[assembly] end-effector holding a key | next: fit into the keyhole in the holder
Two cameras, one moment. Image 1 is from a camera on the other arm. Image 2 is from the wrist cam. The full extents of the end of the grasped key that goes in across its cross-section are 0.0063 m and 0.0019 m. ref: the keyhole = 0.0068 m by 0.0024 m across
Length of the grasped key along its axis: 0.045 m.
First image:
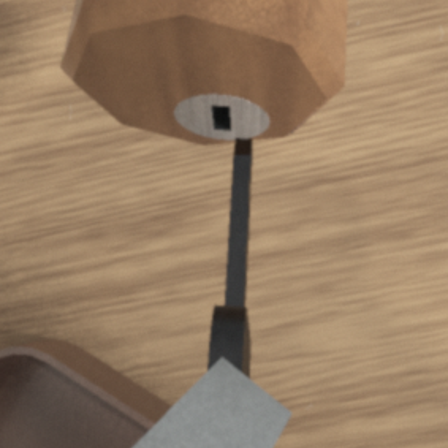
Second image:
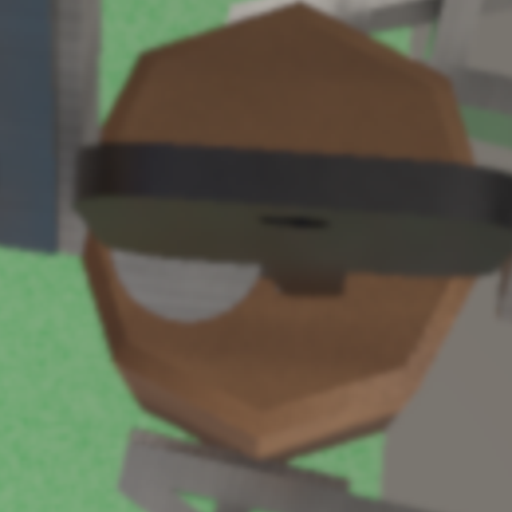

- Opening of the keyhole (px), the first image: [221, 118]
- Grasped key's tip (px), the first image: [244, 141]
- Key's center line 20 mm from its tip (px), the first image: [234, 321]
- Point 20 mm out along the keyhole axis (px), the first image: [203, 269]
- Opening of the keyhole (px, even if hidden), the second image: [188, 243]
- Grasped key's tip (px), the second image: [302, 284]
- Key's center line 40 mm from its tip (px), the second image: [296, 194]
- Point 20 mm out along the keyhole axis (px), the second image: [178, 189]
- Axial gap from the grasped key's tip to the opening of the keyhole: 7.6 mm
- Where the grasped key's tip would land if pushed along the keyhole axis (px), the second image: [300, 300]
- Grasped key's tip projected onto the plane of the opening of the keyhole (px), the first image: [250, 83]
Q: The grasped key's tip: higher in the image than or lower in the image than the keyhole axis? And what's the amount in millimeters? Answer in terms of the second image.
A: Lower, 4.6 mm
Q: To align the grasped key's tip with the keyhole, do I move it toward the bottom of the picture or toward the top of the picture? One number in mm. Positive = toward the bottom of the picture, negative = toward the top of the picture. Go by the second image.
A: -4.6
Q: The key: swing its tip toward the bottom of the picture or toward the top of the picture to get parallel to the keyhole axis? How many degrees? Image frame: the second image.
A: Down, 2.2°
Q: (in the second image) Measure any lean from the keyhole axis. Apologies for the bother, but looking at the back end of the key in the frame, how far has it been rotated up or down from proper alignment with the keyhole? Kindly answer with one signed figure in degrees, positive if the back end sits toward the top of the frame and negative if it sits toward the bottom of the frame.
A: -2.2°
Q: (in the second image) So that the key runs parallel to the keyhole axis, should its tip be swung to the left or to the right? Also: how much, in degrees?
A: Left, 2.0°
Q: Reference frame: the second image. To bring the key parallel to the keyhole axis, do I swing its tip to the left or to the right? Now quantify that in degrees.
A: Left, 2.0°
